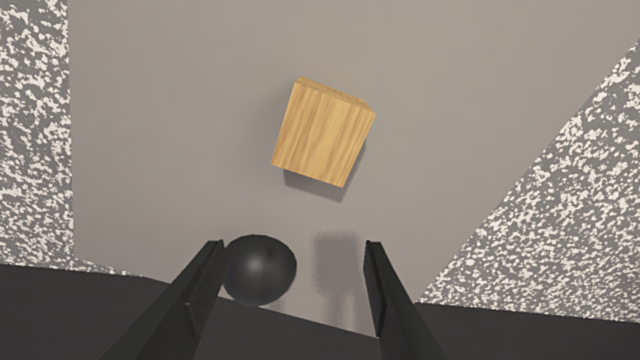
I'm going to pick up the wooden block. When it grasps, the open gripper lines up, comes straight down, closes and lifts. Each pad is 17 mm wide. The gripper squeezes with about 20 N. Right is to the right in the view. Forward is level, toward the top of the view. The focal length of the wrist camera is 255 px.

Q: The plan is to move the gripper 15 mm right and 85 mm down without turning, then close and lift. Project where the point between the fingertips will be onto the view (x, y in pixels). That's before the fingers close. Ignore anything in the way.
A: (325, 172)

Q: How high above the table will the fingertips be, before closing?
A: 19 mm

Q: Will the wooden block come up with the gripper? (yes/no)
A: no

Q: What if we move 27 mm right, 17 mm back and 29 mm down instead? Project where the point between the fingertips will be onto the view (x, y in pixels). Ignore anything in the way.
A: (349, 240)

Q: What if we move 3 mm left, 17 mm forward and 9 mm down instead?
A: (288, 208)

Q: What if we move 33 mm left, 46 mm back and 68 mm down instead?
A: (261, 237)

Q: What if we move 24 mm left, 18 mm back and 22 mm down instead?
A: (255, 249)

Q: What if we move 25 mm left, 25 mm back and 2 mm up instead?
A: (243, 298)

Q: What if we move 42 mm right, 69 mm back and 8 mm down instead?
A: (374, 335)

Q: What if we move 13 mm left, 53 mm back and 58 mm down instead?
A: (287, 254)

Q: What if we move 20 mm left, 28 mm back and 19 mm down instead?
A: (264, 268)
